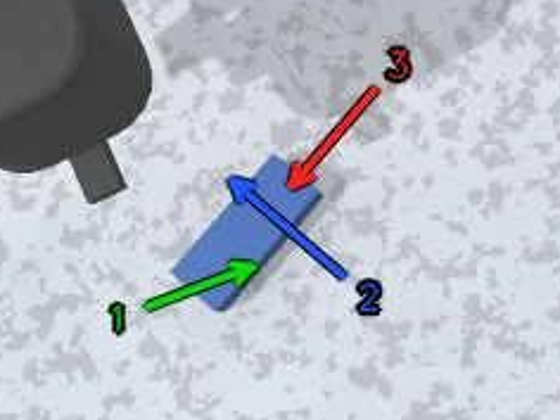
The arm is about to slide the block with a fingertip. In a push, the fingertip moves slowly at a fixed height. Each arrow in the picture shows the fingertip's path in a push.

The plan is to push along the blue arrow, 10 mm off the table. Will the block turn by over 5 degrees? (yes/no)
yes
